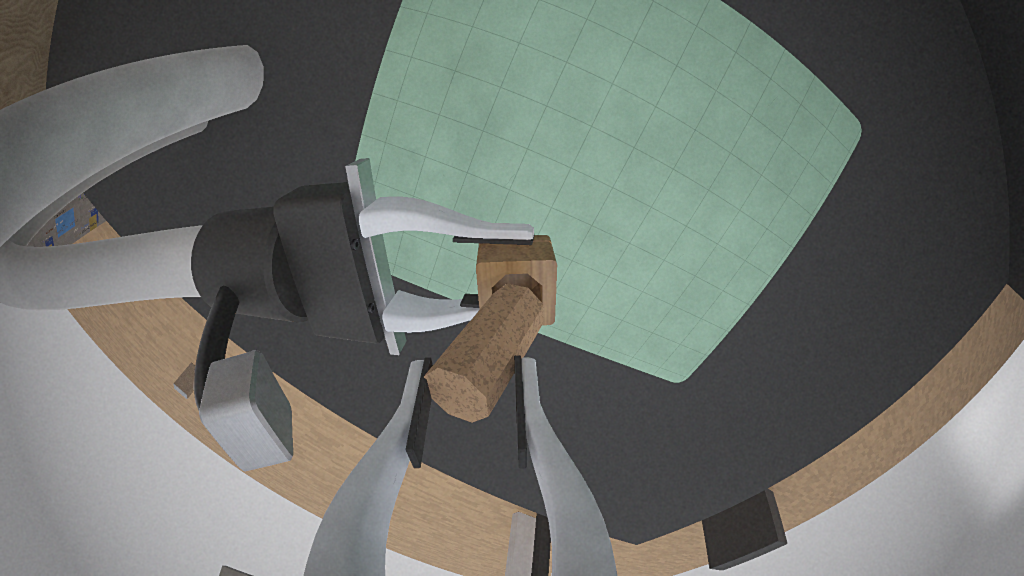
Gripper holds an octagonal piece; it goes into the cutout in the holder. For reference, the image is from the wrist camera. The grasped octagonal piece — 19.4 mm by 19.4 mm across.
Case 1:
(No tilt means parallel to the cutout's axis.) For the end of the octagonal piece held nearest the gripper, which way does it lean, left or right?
left

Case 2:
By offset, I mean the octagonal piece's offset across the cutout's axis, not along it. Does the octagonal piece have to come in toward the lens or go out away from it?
out

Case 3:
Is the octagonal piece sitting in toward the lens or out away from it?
in
